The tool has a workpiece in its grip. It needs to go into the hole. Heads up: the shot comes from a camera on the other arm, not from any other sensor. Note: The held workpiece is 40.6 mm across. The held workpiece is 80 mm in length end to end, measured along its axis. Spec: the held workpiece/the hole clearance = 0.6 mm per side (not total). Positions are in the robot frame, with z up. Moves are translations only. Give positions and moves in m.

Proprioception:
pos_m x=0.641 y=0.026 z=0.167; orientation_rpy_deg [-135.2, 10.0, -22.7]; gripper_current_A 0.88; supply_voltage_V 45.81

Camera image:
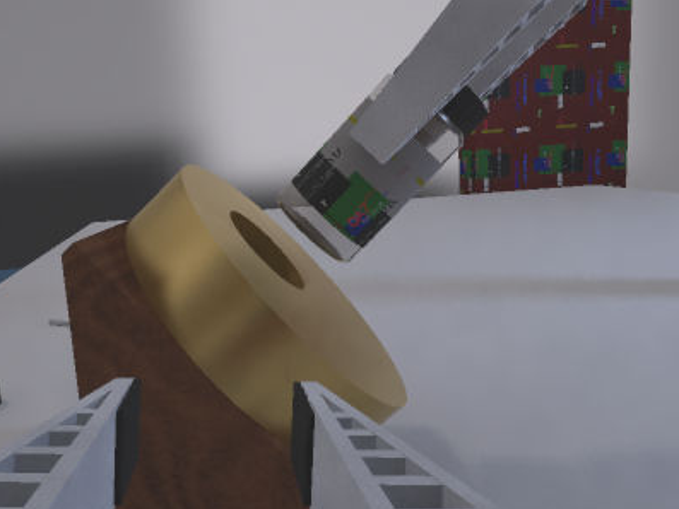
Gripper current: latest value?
0.88 A

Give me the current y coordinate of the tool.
0.026
